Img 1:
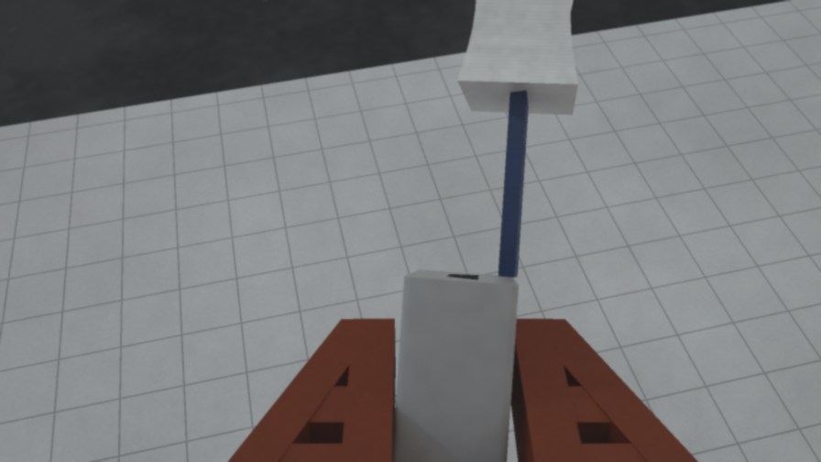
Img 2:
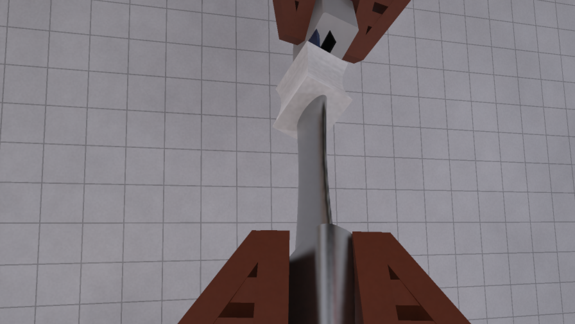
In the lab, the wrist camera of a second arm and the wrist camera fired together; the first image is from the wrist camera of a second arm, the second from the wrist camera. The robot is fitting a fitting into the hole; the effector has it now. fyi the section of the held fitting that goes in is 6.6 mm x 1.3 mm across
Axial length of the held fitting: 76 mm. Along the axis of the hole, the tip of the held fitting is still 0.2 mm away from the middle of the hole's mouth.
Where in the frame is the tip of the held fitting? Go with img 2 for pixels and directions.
[310, 42]
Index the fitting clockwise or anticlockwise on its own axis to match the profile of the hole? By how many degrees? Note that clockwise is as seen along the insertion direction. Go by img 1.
anticlockwise, 4.6°
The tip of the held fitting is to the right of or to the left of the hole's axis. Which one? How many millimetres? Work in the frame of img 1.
right, 3.5 mm
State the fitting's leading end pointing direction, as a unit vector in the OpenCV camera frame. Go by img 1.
[-0.07, 1.00, -0.04]
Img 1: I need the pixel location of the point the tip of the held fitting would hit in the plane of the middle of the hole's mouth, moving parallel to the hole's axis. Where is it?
[507, 279]
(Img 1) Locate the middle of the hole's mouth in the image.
[463, 276]
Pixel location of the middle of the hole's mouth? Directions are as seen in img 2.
[324, 50]
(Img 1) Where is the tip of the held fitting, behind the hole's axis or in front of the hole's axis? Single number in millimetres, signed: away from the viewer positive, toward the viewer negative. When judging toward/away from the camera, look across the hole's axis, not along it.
-0.3
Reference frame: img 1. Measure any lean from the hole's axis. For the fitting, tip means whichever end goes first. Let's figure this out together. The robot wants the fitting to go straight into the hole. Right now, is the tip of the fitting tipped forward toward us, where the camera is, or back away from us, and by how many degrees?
Forward toward us, 1.7 degrees.
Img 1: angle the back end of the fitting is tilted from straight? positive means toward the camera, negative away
-1.7°
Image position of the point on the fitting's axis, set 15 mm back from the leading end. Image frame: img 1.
[520, 86]
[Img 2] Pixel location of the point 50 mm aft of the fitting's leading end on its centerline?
[312, 210]
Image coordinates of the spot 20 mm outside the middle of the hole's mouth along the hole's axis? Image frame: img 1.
[480, 23]
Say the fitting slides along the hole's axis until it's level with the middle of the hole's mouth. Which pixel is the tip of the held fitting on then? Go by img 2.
[310, 42]
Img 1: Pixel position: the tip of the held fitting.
[507, 276]
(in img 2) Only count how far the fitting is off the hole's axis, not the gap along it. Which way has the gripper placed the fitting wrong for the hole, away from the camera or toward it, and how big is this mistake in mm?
Toward the camera, 2.1 mm.
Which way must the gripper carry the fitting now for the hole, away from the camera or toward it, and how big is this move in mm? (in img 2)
Away from the camera, 2.1 mm.
